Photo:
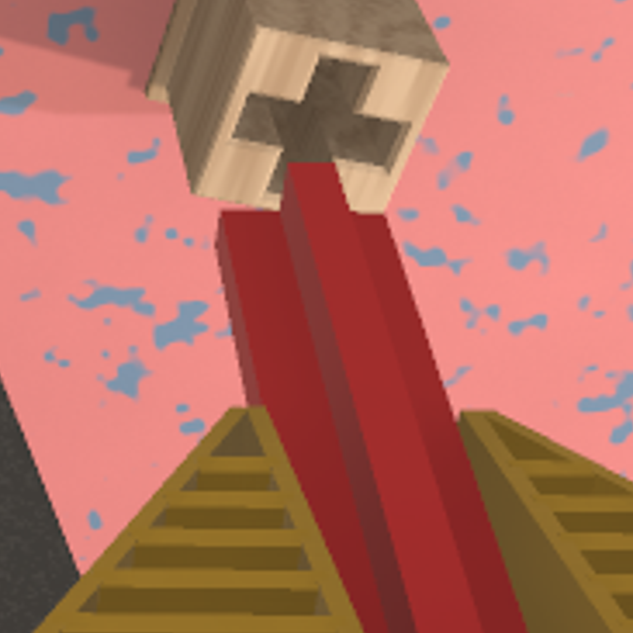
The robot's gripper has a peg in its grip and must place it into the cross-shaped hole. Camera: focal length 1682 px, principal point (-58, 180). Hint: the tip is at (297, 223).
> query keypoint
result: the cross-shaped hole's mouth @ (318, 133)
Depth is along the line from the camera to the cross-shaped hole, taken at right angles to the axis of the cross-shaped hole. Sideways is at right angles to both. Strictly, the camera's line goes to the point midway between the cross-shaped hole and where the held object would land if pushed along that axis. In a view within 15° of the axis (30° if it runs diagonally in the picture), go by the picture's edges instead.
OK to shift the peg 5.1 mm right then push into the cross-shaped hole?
No. Swing the peg's back end 3° closer to the camera, pivoting on its tip. Twist it 12° clockwise, as seen from its back end. Then make that move, and push it straight in.

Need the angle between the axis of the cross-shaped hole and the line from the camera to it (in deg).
34

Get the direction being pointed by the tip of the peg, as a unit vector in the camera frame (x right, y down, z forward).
[0.00, -0.59, 0.80]

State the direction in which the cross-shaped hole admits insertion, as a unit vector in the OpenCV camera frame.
[-0.01, -0.55, 0.83]

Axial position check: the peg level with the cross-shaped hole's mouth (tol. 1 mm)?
No

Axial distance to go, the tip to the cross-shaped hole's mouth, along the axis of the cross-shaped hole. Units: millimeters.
14.8 mm

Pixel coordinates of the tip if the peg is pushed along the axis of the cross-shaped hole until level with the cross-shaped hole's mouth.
(272, 146)
